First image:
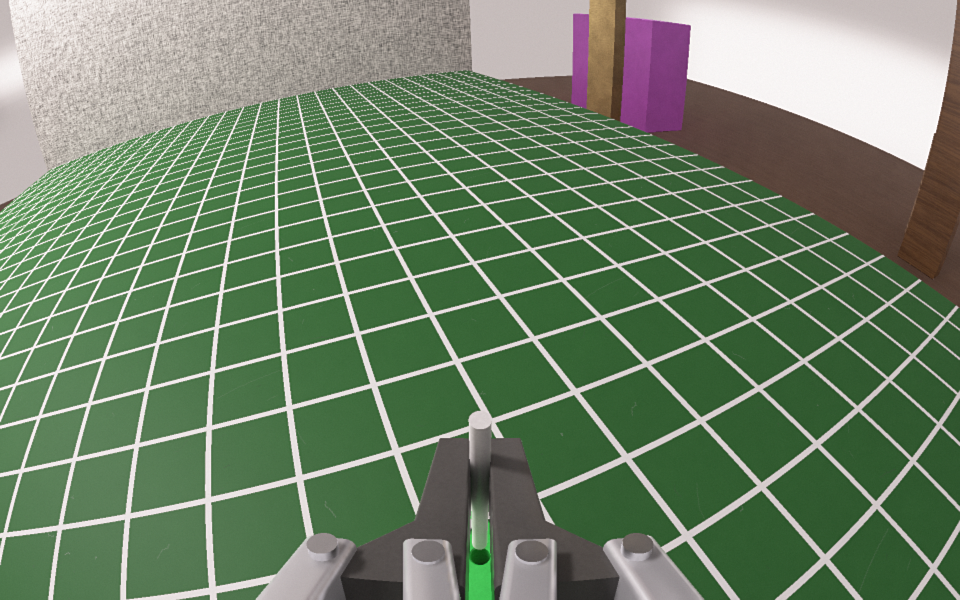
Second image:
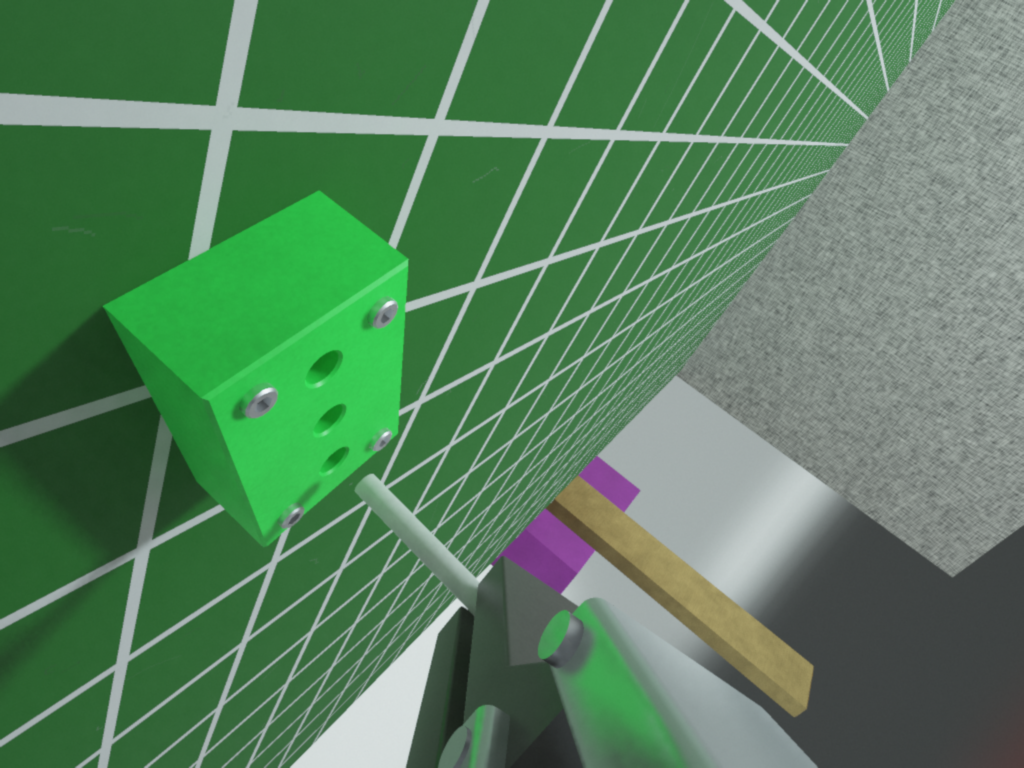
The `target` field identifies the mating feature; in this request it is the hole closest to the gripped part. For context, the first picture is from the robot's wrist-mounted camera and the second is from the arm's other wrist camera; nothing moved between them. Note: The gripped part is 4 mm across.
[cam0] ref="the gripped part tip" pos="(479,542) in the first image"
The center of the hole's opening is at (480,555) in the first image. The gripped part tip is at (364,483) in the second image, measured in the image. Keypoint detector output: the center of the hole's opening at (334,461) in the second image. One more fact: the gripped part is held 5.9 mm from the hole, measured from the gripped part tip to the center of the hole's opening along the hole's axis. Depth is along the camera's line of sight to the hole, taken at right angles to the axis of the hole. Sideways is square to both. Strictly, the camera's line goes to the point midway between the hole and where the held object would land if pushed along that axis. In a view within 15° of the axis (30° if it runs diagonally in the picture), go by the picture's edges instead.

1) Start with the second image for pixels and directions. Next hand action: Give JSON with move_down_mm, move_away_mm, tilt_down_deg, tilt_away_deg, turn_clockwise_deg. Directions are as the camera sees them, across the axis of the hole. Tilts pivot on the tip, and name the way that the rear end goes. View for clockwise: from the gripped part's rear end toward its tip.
{"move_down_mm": 0.6, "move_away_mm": -1.2, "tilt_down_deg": -3, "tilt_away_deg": 2, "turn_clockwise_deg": 0}
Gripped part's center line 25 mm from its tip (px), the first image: (479,501)
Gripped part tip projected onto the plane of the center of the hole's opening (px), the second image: (339,460)
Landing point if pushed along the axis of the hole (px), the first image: (480,551)
